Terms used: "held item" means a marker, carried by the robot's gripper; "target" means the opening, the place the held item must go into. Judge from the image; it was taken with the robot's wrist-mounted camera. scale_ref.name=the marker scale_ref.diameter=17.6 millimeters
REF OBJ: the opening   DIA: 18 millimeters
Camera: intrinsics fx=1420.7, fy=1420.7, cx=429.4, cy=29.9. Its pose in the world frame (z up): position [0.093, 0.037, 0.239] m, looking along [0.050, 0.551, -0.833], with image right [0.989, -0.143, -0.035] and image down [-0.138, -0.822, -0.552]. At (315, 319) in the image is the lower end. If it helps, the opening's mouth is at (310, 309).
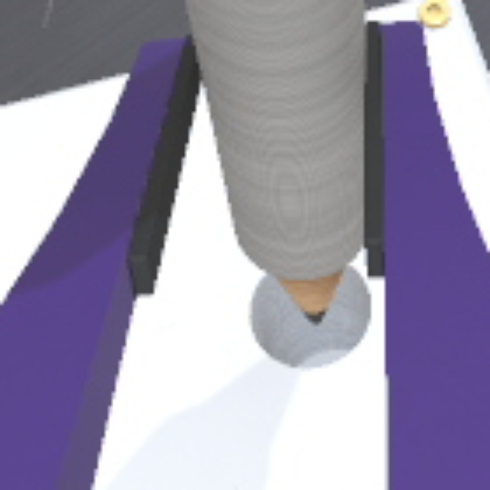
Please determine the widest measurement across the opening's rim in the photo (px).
124 px
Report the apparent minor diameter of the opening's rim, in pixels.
113 px
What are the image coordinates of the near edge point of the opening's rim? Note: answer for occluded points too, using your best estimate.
(325, 365)
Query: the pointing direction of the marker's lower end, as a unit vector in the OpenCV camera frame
[-0.02, 0.57, 0.82]
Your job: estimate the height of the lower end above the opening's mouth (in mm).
1.6 mm
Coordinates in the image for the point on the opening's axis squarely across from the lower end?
(309, 305)
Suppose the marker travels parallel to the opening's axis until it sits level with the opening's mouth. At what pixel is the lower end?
(316, 323)
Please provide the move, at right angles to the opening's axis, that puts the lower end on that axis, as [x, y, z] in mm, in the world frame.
[-0.7, 2.3, 0.0]
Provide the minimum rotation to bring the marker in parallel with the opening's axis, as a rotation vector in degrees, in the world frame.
[1, -3, 0]
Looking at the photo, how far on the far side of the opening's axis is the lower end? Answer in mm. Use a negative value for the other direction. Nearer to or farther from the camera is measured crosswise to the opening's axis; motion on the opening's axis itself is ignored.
-2.3
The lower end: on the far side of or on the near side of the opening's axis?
near side
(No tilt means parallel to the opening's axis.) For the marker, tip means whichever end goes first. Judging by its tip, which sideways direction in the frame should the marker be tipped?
Right
